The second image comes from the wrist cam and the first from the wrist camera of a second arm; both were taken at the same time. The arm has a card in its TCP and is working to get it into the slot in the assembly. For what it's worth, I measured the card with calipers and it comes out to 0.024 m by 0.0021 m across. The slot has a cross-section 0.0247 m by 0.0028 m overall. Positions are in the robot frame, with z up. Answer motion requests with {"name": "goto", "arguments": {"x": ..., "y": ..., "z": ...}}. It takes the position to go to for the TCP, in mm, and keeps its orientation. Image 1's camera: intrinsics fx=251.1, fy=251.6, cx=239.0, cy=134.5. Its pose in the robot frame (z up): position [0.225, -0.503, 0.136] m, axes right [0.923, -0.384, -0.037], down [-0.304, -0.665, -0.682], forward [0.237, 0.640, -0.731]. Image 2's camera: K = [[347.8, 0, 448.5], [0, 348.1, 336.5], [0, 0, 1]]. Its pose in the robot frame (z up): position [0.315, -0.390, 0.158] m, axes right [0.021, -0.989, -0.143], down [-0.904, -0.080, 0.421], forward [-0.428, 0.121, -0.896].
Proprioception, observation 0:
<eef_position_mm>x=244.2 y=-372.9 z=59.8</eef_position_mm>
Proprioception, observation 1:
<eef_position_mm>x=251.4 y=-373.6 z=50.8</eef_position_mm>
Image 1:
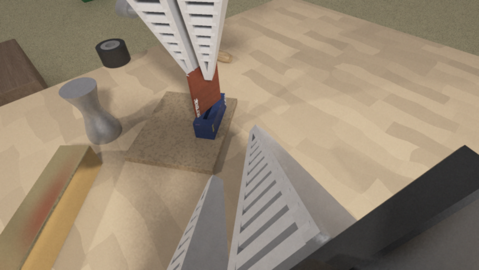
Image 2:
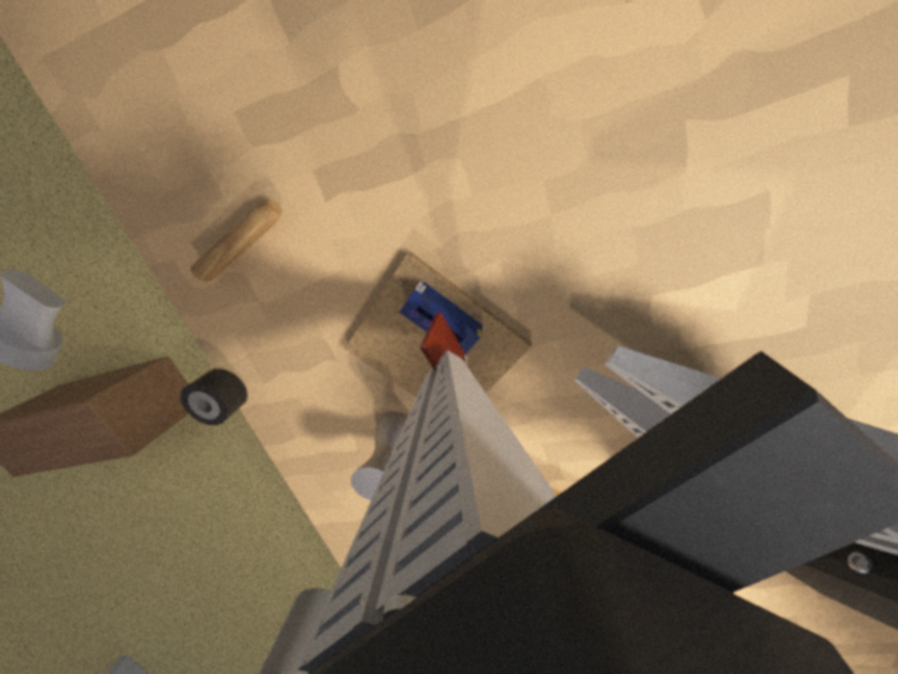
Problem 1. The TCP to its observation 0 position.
{"name": "goto", "arguments": {"x": 244.2, "y": -372.9, "z": 59.8}}
